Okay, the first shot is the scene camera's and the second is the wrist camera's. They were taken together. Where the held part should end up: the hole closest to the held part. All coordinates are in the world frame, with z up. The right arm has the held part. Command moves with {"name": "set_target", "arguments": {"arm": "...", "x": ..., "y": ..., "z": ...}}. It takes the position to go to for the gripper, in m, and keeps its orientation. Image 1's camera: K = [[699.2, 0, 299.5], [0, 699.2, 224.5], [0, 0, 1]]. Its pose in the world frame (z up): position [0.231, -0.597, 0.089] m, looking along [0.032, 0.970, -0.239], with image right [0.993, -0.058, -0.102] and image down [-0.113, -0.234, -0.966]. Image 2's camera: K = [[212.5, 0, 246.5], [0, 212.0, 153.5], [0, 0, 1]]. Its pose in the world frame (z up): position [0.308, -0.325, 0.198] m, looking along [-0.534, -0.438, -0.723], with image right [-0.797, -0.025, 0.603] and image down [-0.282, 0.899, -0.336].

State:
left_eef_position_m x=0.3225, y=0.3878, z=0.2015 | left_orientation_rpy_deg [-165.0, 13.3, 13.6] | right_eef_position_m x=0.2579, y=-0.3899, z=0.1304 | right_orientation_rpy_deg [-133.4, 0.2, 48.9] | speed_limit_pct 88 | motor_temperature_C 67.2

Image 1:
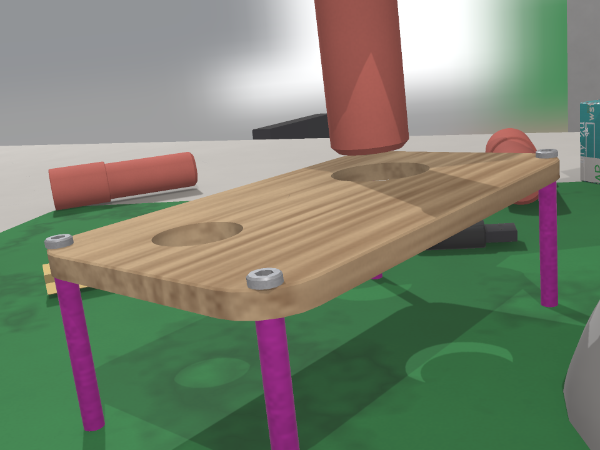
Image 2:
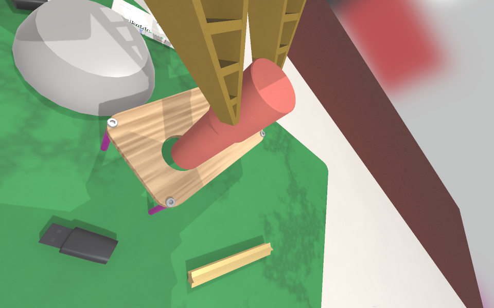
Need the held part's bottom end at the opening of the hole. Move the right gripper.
{"name": "set_target", "arguments": {"arm": "right", "x": 0.2596, "y": -0.3937, "z": 0.1241}}
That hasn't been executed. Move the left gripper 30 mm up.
{"name": "set_target", "arguments": {"arm": "left", "x": 0.3225, "y": 0.3878, "z": 0.2315}}
